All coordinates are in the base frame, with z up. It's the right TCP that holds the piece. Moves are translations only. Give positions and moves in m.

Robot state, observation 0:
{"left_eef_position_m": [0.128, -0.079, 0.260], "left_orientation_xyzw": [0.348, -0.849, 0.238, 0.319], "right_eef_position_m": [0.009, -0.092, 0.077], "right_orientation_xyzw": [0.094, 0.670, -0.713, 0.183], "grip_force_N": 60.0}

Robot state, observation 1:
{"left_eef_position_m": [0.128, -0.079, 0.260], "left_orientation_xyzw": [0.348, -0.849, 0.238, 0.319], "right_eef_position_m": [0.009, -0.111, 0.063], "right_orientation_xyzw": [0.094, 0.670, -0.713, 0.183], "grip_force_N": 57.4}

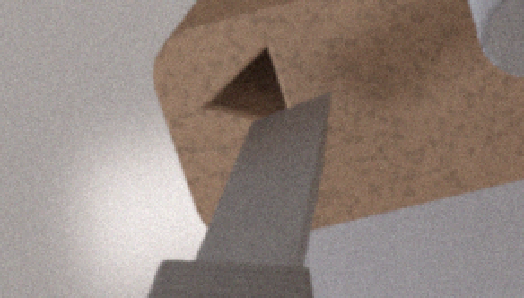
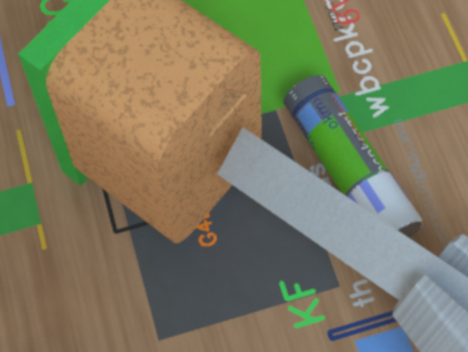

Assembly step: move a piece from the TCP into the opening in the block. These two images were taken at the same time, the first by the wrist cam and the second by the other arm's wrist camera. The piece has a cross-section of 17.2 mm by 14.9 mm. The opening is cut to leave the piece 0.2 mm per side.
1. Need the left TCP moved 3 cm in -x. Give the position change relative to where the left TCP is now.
[-0.030, 0.000, 0.000]

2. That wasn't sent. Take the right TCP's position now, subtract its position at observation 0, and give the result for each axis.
[0.000, -0.019, -0.014]
